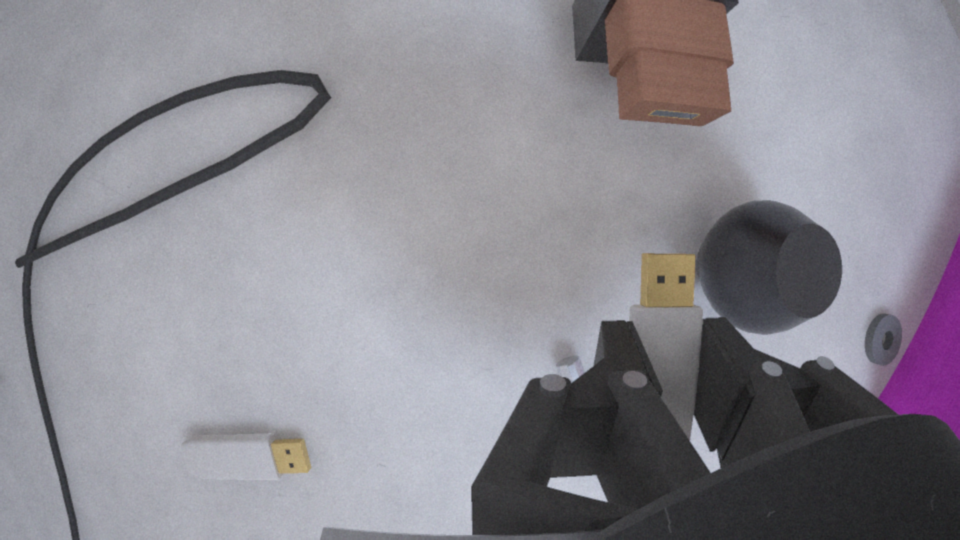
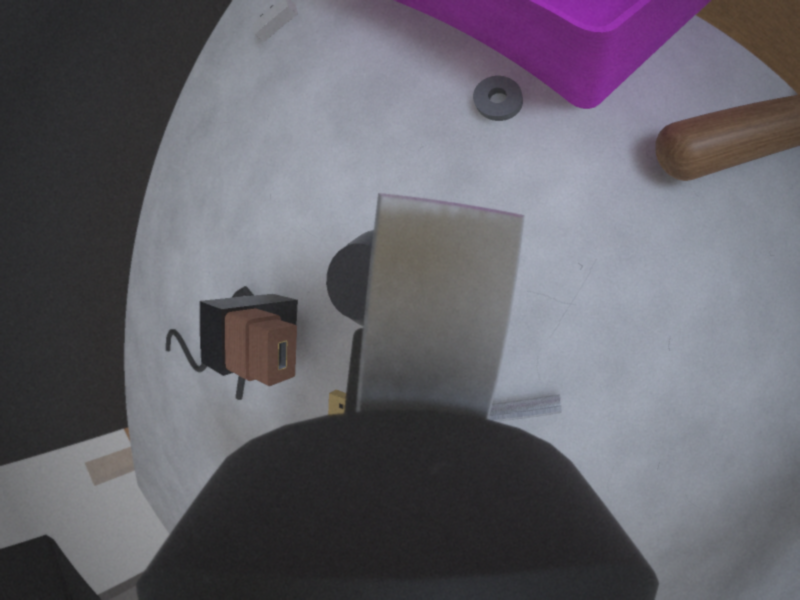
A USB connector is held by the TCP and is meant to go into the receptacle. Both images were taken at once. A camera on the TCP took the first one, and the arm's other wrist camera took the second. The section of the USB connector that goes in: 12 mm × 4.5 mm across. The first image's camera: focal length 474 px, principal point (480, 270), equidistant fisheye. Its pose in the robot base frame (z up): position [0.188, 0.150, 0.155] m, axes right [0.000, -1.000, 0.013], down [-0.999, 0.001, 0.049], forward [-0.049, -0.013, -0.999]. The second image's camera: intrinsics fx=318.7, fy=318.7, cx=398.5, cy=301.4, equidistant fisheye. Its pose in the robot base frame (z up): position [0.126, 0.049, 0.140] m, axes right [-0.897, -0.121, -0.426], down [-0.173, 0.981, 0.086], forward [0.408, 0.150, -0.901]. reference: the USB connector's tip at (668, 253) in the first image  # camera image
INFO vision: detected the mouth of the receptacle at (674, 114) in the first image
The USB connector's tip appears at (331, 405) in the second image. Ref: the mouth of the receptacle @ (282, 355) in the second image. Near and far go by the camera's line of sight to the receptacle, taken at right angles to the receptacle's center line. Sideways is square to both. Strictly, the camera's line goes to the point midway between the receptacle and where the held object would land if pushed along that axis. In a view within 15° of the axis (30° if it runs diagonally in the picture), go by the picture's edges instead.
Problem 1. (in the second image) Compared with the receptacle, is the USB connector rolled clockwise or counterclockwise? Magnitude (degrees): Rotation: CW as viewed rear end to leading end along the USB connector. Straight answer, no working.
Counterclockwise, 1 degree
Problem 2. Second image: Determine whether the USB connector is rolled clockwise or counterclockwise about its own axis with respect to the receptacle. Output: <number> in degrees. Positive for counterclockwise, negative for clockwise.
+1
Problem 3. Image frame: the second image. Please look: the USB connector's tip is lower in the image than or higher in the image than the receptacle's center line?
Lower
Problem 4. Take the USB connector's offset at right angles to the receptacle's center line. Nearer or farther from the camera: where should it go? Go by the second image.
farther
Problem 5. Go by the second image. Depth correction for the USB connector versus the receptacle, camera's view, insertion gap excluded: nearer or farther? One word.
farther
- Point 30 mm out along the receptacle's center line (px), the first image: (678, 230)
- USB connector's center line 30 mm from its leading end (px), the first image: (661, 381)
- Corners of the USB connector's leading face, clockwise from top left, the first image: (641, 253), (687, 253), (695, 254), (647, 253)
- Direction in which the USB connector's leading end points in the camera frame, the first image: [0.01, -1.00, -0.06]
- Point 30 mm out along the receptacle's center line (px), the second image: (336, 375)
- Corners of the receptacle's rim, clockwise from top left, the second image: (278, 343), (286, 341), (286, 367), (278, 369)
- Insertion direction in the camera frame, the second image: [-0.90, -0.17, 0.41]
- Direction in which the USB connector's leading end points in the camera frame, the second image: [-0.90, -0.18, 0.40]
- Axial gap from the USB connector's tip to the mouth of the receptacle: 36 mm
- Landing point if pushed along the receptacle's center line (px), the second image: (266, 376)
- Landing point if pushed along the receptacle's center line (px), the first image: (663, 101)
